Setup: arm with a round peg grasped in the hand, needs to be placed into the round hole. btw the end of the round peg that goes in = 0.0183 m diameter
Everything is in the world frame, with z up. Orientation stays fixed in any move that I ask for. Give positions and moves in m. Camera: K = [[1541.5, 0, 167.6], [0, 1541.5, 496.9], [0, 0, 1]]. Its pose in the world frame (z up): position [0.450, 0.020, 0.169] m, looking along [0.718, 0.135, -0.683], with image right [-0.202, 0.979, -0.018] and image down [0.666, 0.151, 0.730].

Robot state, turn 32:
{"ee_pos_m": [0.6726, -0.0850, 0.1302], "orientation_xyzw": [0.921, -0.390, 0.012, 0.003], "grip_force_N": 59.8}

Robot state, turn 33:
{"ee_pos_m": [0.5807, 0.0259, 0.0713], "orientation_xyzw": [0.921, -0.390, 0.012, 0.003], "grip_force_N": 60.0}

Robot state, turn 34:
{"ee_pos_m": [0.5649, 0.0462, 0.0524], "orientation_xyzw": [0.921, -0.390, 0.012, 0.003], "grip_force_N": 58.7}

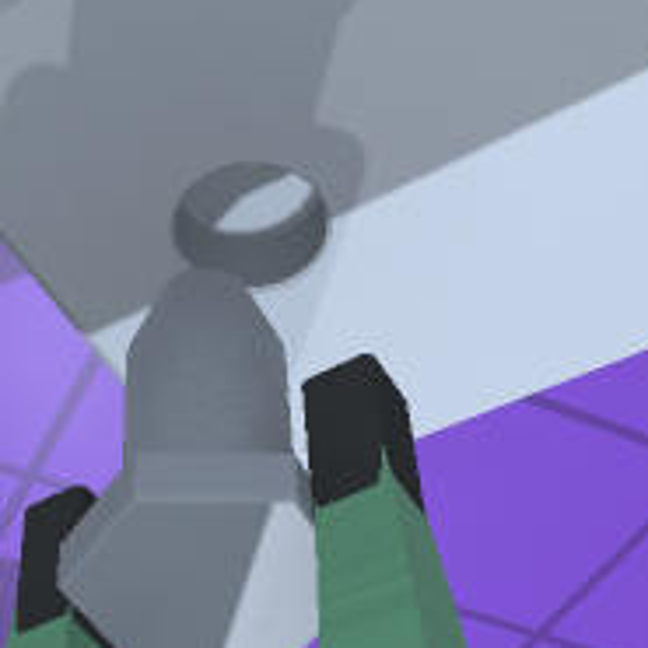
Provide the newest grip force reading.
58.7 N
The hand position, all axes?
[0.5649, 0.0462, 0.0524]
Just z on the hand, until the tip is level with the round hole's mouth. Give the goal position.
[0.5649, 0.0462, 0.0420]
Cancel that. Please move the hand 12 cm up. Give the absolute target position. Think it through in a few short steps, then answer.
Now at [0.5649, 0.0462, 0.0524]
Move by [0.0000, 0.0000, 0.1200]
x: 0.5649 + 0.0000 = 0.5649
y: 0.0462 + 0.0000 = 0.0462
z: 0.0524 + 0.1200 = 0.1724
Answer: [0.5649, 0.0462, 0.1724]
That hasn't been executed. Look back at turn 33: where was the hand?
[0.5807, 0.0259, 0.0713]
